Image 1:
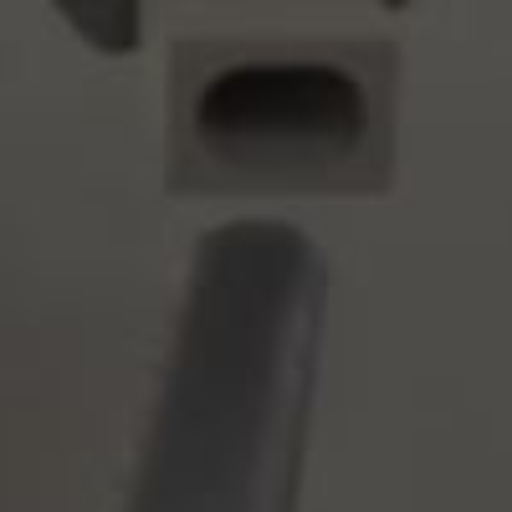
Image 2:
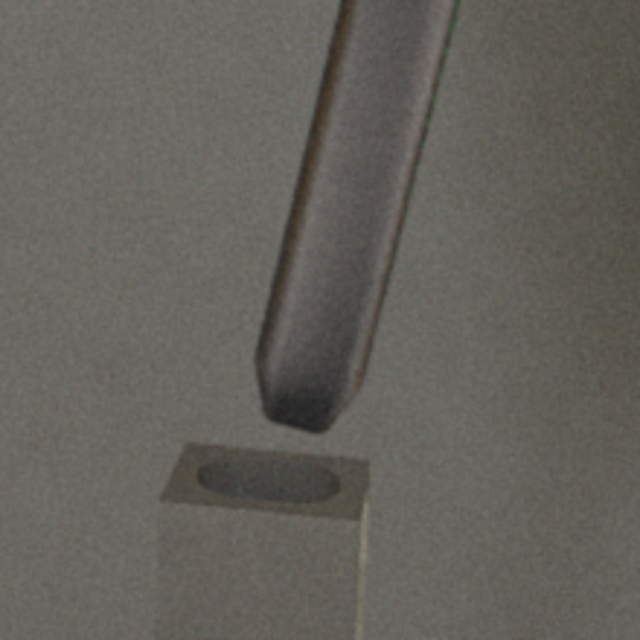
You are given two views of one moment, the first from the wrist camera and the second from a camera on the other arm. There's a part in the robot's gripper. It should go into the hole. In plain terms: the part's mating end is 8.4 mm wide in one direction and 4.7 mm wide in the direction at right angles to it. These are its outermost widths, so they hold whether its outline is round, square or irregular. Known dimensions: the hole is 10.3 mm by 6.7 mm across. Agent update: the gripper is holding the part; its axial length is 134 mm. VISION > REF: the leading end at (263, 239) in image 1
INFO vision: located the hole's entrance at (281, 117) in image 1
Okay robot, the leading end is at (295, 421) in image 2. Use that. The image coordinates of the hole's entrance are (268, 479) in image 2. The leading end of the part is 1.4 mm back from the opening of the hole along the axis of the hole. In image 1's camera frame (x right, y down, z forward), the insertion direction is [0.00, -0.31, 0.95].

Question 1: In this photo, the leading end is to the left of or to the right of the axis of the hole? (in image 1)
Left

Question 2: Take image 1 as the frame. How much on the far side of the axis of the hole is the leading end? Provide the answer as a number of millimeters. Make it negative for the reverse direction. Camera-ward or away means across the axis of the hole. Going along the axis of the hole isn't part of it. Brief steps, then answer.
Image 1: leading end at (263, 239), hole at (281, 117)
Image 2: leading end at (295, 421), hole at (268, 479)
Let g be the gap along the axis, d the offset away from image 1's camera, and s the offset to the right in image 1
s ≈ -3.0 mm
In image 1 it looks 6.7 mm out along the axis: 0.37 g + 0.93 d + 0.03 s = 6.7
In image 2 it looks 4.3 mm out along the axis: 0.91 g + 0.4 d - 0.07 s = 4.3
Solving: g = 1.6 mm, d = 6.7 mm
Answer: 6.7

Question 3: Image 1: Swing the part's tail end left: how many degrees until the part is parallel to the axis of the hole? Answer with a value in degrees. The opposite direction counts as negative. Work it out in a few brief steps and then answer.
Leading end at (263, 239)
20 mm back along its center line: (228, 403)
If it were straight, that would be at (303, 399)
The difference has a component of 73.4 px left
At about 19.48 px/mm, that's 73.4 / 19.48 = 3.8 mm
Its tail end leans asin(3.8 / 20) = 11° that way, so its leading end points right
Answer: -11
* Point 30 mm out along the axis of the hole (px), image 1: (352, 347)
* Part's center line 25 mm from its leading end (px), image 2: (374, 102)
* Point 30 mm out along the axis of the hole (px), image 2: (285, 57)
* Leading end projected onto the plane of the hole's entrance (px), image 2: (294, 440)
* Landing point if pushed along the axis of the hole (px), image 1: (260, 229)

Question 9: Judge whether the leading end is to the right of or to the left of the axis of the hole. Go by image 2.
Right

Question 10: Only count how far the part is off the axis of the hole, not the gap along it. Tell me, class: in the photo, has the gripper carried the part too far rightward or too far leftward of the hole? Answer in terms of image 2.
It has carried it too far rightward.
